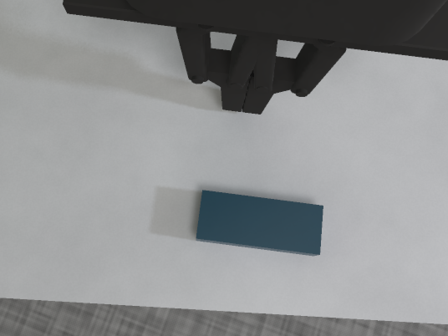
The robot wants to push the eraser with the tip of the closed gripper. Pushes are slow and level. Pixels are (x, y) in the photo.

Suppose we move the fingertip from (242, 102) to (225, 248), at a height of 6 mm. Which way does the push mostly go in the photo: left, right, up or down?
down

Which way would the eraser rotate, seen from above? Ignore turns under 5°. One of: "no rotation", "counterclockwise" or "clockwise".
counterclockwise
